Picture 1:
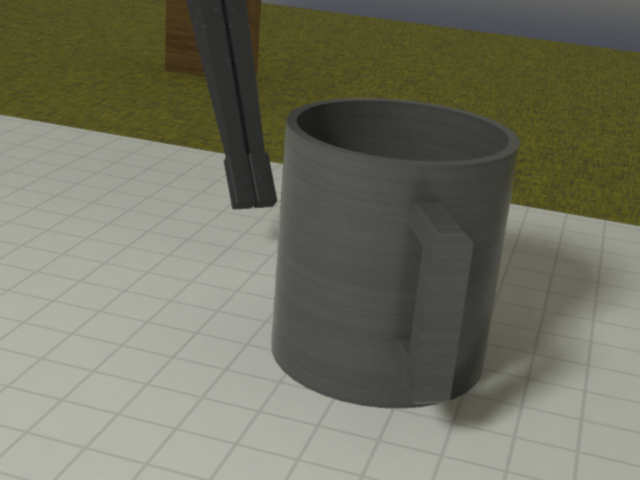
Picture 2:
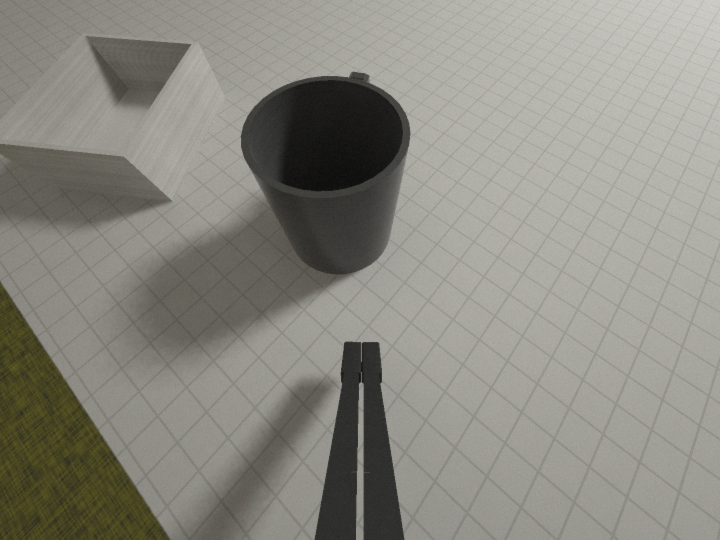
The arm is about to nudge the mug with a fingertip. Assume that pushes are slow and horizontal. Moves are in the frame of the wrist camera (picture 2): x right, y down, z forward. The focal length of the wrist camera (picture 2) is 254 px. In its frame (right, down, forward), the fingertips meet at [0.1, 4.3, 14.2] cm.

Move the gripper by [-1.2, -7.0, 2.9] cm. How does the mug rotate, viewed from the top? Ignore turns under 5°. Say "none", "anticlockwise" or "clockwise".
none

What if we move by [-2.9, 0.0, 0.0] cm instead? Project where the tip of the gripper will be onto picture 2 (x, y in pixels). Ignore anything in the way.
[309, 347]

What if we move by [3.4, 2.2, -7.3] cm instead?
[491, 511]
